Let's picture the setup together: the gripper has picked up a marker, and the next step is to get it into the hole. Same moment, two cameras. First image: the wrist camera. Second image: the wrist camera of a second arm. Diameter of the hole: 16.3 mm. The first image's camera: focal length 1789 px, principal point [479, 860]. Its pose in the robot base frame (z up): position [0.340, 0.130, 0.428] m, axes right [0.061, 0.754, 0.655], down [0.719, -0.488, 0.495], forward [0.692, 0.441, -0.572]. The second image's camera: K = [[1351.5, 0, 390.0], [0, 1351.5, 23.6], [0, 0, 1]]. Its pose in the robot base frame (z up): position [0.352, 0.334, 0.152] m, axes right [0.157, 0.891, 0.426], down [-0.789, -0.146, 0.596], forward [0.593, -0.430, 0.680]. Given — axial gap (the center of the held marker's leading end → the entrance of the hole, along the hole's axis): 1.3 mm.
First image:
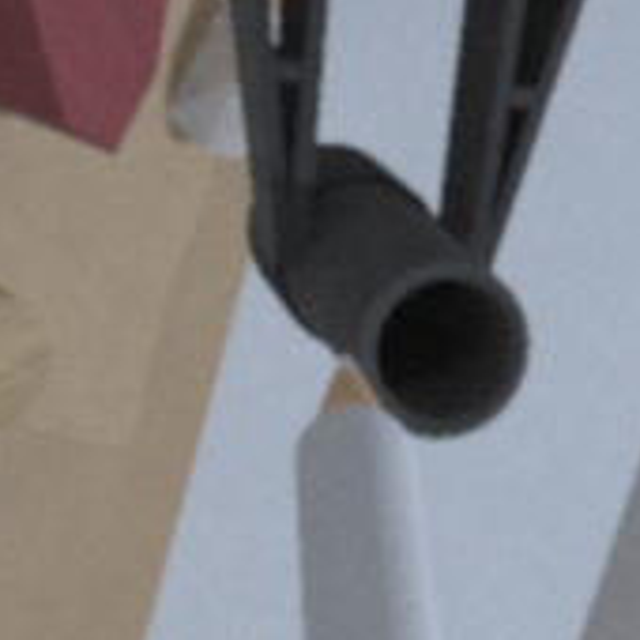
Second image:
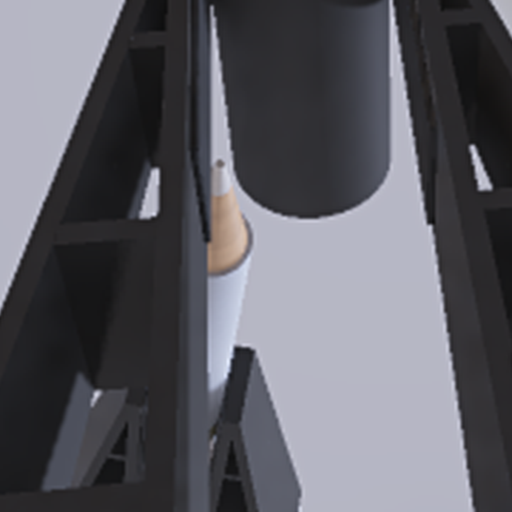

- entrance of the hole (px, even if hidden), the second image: [312, 156]
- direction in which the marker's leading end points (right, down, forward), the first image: [-0.10, -0.68, 0.73]
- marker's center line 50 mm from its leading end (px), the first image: [369, 616]
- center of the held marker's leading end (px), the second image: [220, 163]
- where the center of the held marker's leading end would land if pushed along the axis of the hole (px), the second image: [219, 157]
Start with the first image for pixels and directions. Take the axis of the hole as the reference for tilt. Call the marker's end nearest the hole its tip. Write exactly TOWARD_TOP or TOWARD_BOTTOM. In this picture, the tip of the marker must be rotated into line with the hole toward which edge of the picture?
TOWARD_BOTTOM
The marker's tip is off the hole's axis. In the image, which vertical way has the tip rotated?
Up
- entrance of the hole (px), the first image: [445, 352]
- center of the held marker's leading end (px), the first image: [344, 360]
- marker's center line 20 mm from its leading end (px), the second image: [210, 233]
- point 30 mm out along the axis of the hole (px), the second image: [321, 294]
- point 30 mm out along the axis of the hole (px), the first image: [523, 435]
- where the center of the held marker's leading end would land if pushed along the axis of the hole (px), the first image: [342, 356]
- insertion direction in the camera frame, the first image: [-0.28, -0.51, 0.81]
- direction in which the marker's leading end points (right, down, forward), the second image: [0.17, -0.58, -0.80]
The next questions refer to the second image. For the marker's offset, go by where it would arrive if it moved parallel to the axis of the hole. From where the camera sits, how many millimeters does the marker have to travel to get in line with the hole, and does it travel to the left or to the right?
12.0 mm, to the right
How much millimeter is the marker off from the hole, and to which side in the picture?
12.0 mm to the left
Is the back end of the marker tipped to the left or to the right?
left
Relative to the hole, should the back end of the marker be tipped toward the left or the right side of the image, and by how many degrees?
Toward the right side, 8 degrees
